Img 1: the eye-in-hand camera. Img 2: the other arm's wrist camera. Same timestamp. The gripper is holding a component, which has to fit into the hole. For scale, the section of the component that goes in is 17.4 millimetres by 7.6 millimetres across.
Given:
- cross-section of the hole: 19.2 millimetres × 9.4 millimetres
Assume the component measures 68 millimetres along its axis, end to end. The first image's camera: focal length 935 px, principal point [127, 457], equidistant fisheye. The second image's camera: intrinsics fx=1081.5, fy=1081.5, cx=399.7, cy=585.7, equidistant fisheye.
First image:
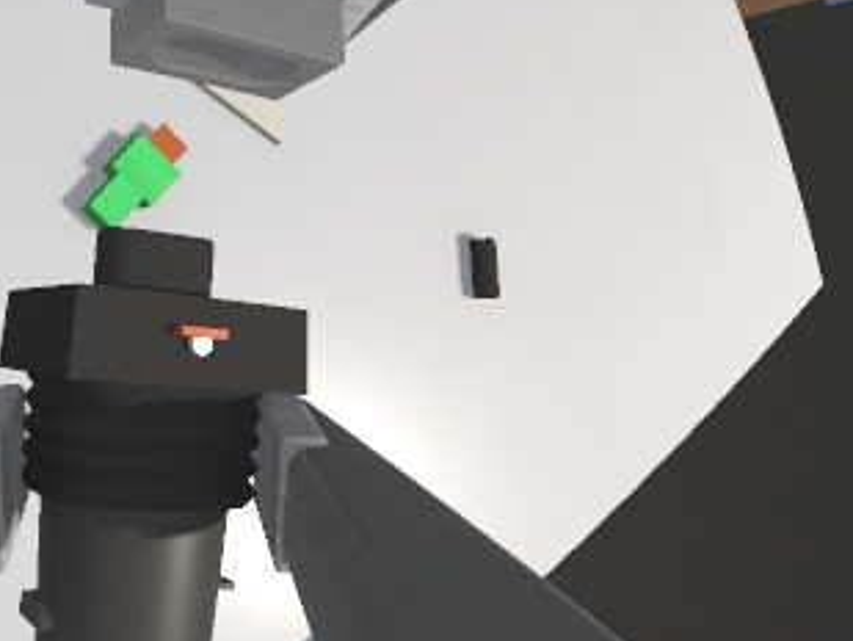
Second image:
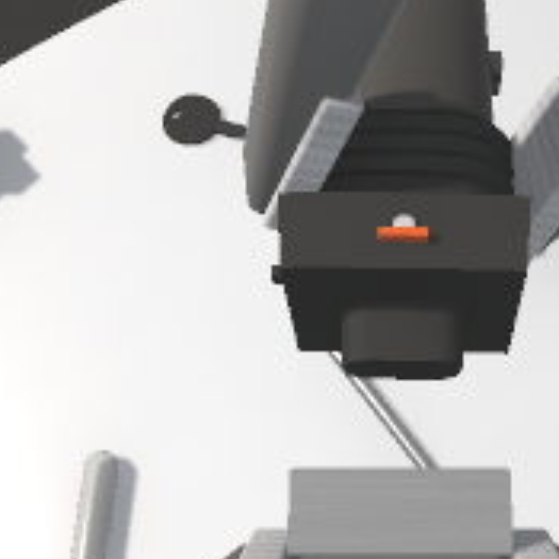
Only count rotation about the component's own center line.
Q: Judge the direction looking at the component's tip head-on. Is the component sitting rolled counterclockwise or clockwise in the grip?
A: Counterclockwise

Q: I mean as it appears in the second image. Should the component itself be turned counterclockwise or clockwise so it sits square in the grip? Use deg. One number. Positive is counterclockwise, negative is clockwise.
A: -25

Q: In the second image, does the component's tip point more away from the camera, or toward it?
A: Toward

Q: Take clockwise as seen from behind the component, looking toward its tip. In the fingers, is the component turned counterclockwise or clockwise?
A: Clockwise
